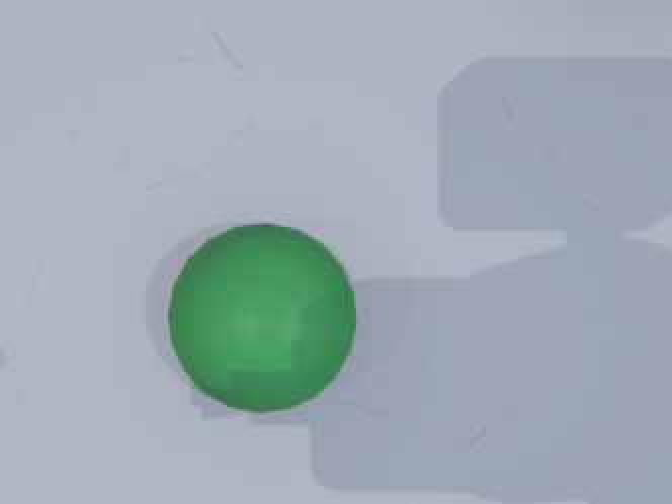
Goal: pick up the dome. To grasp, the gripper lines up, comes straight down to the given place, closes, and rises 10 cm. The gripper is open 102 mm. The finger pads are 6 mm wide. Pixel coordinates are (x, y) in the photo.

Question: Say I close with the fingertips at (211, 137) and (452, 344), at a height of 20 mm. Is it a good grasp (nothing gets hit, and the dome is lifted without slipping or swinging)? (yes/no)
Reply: no
